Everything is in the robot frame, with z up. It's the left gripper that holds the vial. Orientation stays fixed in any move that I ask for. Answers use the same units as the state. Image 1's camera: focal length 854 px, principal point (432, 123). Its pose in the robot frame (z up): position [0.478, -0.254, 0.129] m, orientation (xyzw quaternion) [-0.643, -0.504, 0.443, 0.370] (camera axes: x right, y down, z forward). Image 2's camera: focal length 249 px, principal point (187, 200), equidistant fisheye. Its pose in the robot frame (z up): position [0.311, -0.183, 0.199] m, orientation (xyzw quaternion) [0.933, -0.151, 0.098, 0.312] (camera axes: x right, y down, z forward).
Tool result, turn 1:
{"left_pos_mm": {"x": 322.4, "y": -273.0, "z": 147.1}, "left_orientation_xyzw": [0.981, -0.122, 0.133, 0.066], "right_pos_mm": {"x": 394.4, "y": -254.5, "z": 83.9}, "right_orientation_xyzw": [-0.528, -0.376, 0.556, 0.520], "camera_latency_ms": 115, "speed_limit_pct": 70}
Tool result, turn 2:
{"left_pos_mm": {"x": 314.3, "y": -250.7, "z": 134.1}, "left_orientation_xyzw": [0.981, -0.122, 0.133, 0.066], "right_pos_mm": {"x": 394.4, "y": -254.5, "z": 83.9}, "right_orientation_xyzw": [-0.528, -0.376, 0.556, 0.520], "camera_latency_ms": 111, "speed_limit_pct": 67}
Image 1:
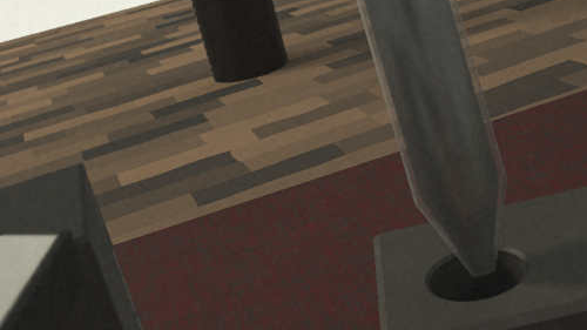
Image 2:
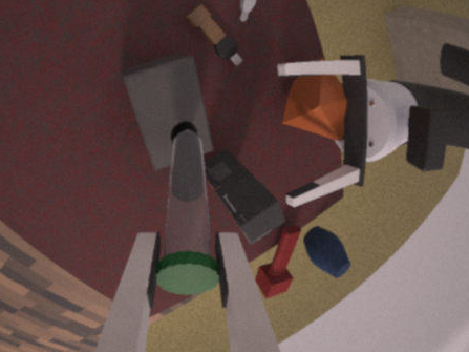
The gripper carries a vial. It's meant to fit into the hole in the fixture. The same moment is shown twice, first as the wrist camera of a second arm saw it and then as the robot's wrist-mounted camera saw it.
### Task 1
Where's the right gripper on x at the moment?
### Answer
394.4
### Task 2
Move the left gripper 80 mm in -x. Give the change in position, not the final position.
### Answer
{"x": -80.0, "y": 0.0, "z": 0.0}
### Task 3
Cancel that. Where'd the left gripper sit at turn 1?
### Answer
{"x": 322.4, "y": -273.0, "z": 147.1}
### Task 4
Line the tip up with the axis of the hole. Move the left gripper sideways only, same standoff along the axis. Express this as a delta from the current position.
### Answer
{"x": -2.2, "y": -1.2, "z": 0.0}
